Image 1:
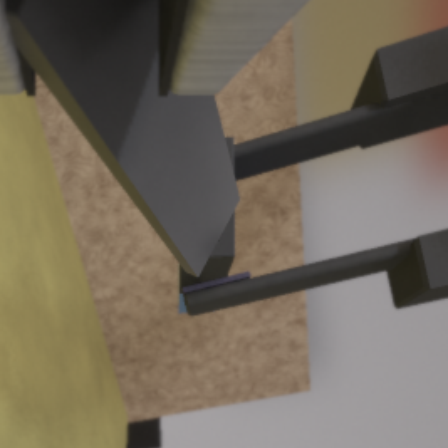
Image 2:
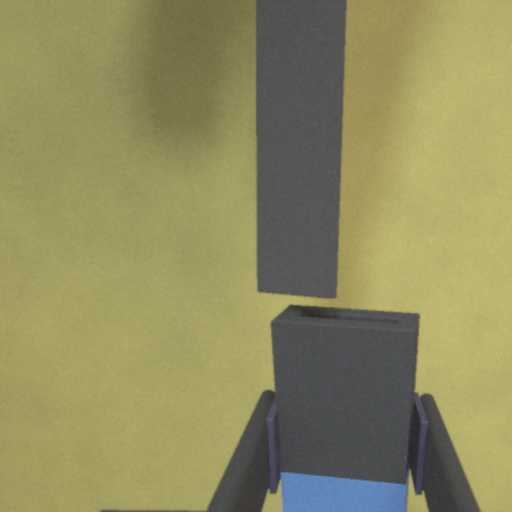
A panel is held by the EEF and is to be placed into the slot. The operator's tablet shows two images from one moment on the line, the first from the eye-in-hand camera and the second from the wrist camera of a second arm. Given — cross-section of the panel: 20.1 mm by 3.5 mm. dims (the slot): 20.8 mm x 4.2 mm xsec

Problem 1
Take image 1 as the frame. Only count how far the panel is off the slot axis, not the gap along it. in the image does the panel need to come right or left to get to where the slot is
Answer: left
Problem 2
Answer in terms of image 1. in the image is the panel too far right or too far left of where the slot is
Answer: too far right
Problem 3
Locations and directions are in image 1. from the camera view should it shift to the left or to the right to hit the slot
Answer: to the left
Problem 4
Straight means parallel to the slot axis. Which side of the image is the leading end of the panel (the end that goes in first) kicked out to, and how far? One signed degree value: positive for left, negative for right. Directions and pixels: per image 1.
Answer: -12°
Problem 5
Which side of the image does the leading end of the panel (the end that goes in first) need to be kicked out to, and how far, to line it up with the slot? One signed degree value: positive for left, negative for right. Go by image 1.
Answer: 12°
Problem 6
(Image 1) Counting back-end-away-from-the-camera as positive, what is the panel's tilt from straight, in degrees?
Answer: -2 degrees
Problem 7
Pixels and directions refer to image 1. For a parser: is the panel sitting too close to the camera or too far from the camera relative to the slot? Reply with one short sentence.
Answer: It is too close to the camera.
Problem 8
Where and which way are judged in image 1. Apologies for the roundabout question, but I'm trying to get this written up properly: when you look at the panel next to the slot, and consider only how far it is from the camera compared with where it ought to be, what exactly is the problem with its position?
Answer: It's too close to the camera
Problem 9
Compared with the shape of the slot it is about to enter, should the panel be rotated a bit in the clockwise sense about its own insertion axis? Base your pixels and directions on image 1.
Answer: No
